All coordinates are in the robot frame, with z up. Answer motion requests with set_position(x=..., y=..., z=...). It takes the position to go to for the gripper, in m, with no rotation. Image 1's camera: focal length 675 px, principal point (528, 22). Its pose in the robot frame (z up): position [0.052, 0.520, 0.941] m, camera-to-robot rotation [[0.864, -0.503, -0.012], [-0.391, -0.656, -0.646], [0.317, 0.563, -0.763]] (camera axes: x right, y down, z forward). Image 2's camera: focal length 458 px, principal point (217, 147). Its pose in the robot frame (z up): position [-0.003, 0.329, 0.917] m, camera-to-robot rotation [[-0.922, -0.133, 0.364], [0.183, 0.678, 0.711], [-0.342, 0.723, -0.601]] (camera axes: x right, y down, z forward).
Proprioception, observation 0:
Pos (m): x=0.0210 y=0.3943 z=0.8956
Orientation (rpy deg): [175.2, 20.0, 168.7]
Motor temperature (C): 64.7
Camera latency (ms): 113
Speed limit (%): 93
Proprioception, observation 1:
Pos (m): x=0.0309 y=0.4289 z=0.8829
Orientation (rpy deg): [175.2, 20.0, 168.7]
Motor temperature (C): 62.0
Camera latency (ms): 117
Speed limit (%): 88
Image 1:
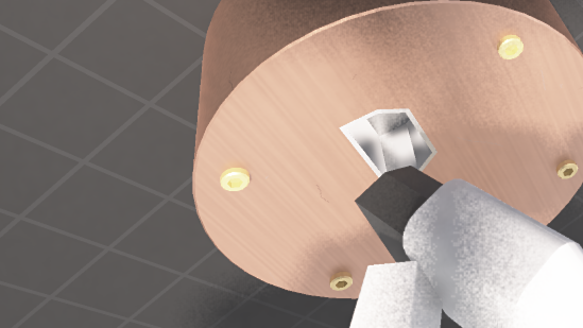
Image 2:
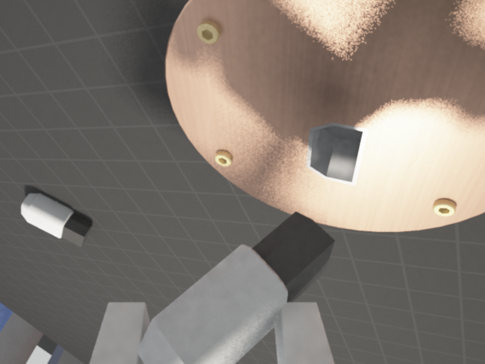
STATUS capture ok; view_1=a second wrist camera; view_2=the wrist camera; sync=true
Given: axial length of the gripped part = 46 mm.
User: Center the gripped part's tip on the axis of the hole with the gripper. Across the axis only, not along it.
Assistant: set_position(x=0.0299, y=0.4227, z=0.8829)
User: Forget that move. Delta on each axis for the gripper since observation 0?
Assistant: x=0.0099 y=0.0346 z=-0.0127
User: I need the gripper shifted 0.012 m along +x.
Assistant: set_position(x=0.0429, y=0.4289, z=0.8829)
